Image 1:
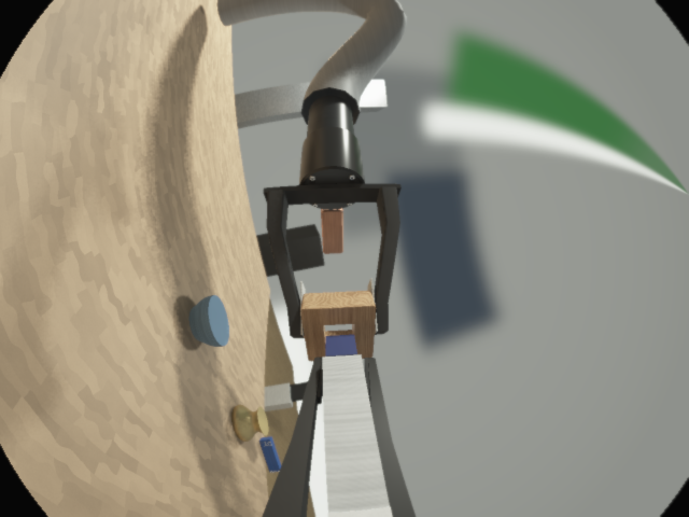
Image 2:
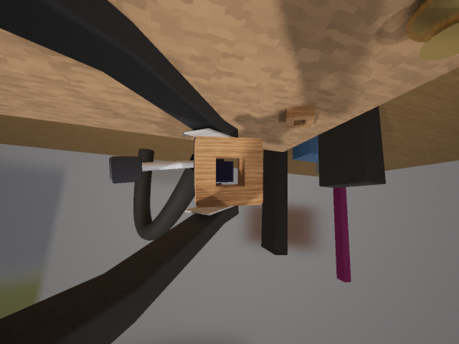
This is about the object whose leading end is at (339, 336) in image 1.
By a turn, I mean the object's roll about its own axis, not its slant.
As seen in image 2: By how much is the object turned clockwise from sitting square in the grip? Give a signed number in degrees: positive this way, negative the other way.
0
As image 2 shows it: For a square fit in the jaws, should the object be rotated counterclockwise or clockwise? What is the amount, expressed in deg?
0 degrees
